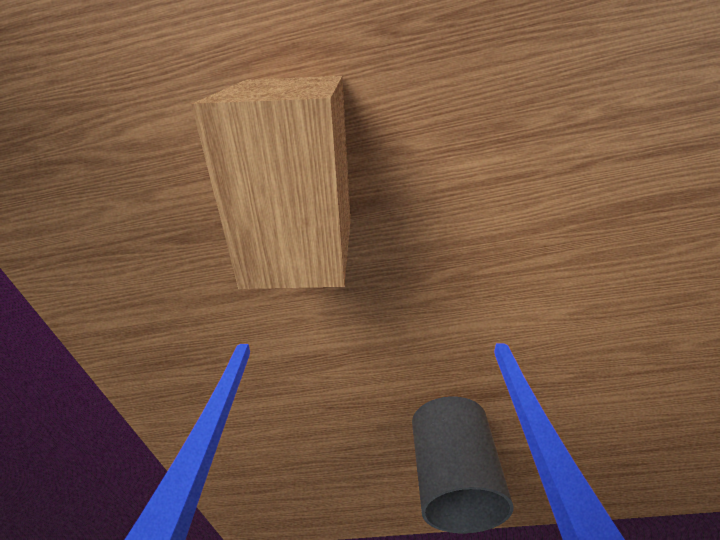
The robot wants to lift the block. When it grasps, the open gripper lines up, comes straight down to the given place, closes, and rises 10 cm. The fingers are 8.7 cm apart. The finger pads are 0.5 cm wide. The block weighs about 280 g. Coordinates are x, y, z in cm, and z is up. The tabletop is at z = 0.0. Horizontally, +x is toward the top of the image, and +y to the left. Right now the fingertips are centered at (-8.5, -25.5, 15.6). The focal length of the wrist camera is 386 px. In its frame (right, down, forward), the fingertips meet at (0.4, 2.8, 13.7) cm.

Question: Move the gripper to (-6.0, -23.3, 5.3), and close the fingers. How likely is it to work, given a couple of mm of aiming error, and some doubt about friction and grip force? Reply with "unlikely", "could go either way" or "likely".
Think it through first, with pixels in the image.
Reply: Open fingertips: (252, 181) and (410, 179)
Their height above the table: 5.3 cm
Way in: a finger hits the block at (230, 207).
Answer: unlikely
